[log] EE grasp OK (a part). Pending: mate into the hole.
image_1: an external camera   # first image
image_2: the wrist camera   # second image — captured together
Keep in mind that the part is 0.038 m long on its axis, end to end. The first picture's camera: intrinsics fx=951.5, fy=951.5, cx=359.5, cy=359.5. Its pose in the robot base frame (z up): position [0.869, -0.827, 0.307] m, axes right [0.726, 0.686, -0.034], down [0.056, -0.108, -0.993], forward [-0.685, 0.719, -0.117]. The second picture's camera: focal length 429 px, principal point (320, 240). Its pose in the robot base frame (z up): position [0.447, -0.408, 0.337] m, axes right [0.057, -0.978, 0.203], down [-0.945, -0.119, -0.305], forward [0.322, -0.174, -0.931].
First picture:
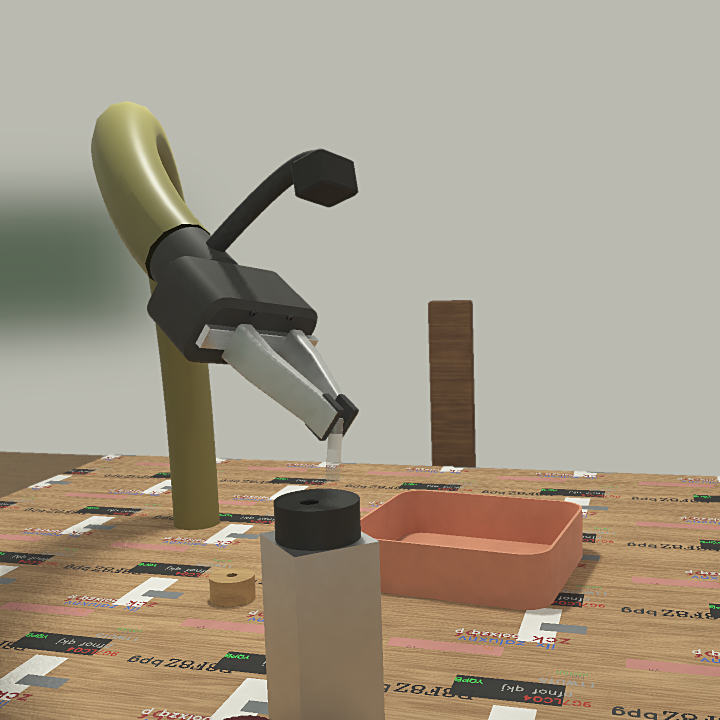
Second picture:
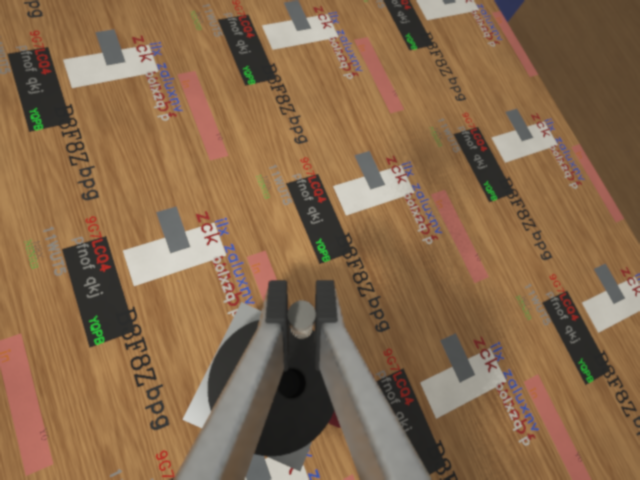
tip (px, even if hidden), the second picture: (301, 327)
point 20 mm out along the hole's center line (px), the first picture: (307, 470)
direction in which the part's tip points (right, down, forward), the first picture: [-0.06, 1.00, -0.01]
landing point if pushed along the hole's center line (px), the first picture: (333, 507)
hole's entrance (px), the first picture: (309, 501)
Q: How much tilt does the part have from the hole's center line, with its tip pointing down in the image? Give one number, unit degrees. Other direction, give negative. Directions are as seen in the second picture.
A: -0.6
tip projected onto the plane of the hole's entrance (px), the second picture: (295, 331)
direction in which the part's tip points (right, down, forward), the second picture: [-0.04, 0.30, 0.95]
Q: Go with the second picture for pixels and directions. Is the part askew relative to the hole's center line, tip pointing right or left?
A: right
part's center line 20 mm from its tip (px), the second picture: (301, 321)
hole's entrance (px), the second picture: (292, 383)
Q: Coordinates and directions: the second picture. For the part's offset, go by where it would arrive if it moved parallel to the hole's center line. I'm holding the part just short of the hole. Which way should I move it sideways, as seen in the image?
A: Left.
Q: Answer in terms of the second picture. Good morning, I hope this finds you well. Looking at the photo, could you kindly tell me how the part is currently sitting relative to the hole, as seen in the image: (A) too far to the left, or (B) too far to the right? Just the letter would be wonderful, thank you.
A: B
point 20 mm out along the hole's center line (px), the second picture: (299, 383)
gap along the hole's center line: 16.5 mm
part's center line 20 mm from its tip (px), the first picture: (334, 447)
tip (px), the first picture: (332, 480)
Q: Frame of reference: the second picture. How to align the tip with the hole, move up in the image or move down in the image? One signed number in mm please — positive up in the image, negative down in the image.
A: -20.9
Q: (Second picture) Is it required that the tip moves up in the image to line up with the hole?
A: no
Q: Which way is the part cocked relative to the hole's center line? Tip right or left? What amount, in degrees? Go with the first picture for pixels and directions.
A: 6.0° left
